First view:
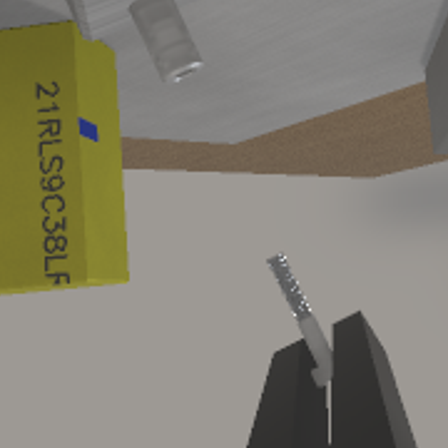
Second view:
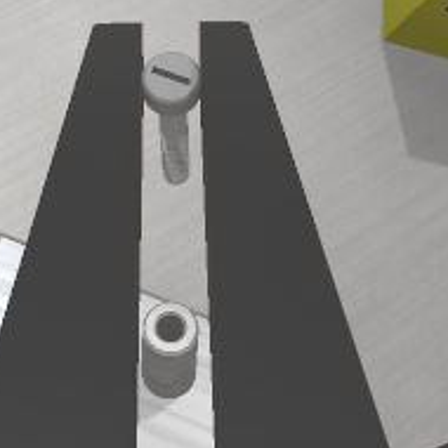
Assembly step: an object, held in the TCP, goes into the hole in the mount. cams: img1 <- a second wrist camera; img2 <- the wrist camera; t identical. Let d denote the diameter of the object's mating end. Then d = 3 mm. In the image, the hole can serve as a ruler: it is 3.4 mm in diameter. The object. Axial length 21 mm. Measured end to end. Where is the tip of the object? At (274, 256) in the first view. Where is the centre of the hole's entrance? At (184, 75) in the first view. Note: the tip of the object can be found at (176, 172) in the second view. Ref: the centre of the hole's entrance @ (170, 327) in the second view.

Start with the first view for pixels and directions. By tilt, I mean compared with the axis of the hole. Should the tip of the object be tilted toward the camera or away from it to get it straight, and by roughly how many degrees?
Toward the camera, 5°
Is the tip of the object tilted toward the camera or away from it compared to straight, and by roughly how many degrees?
Away from the camera, 5°
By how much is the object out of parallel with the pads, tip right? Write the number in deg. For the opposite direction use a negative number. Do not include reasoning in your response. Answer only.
-1
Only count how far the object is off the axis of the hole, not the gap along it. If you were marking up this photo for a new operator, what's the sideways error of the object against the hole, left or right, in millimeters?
Right, 0.6 mm
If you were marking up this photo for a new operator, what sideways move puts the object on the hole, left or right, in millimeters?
Left, 0.6 mm
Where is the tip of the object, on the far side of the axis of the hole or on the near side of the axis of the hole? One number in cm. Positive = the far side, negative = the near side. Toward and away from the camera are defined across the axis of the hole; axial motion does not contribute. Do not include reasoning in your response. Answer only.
+0.27
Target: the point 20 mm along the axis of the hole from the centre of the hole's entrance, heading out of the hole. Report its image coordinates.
(240, 193)
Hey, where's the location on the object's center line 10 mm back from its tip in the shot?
(303, 315)
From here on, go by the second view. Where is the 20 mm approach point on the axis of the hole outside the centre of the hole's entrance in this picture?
(173, 246)
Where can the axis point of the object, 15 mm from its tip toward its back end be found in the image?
(172, 105)
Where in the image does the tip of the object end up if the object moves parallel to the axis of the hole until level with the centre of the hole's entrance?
(171, 305)
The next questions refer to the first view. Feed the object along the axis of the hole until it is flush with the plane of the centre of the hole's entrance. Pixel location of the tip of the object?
(190, 77)
